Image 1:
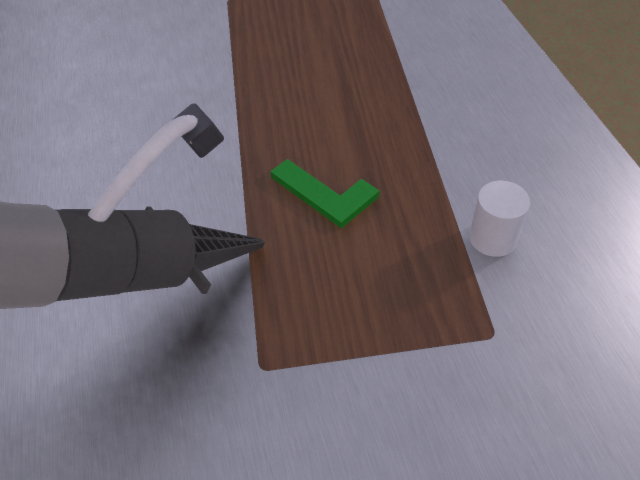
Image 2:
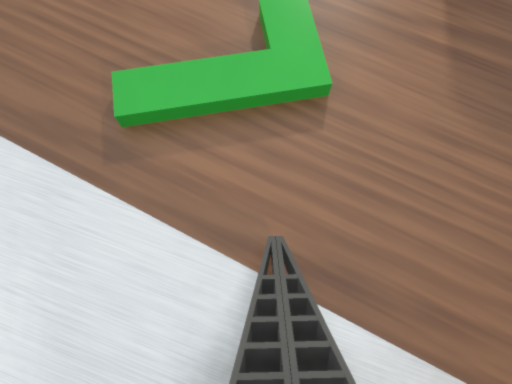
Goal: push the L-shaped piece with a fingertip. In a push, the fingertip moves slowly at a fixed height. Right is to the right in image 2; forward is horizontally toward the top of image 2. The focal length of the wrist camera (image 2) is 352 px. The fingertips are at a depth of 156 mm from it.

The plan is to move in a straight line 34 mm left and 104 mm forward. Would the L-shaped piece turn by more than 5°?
Yes

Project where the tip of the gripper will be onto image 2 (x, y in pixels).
(208, 49)
